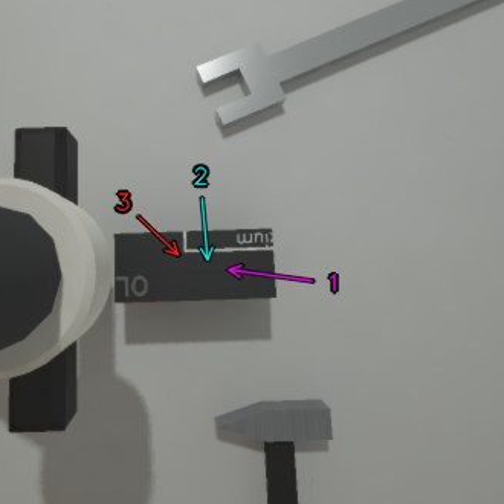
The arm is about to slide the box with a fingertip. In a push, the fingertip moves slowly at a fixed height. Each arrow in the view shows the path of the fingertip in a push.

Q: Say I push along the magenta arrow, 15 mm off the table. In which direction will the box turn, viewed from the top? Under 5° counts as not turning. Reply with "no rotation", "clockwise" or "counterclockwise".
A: no rotation
